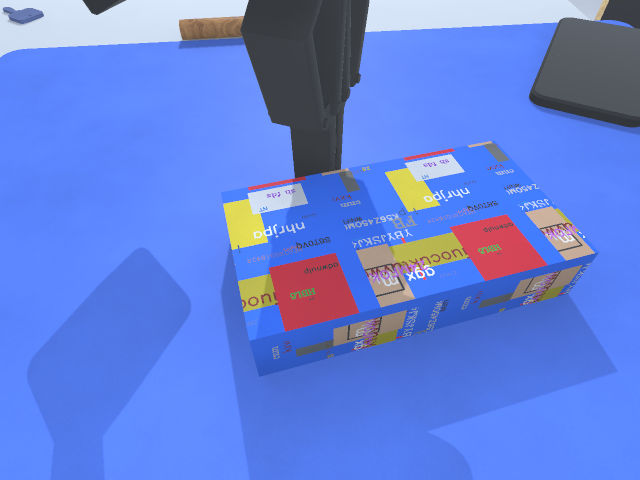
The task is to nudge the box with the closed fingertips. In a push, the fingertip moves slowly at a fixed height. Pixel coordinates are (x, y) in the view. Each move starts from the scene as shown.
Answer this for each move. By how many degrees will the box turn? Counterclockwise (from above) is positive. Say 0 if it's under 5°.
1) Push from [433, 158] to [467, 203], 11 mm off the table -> -19
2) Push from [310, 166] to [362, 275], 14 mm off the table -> 34
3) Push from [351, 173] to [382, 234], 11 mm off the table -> 0
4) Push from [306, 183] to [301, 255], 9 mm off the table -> 27
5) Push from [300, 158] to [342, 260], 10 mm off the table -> 28
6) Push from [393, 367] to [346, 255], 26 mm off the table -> -23
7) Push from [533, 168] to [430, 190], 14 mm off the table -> 14
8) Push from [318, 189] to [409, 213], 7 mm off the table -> -18
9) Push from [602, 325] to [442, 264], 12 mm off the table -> 17
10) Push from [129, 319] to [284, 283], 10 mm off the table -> 0
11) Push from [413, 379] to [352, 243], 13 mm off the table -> -31
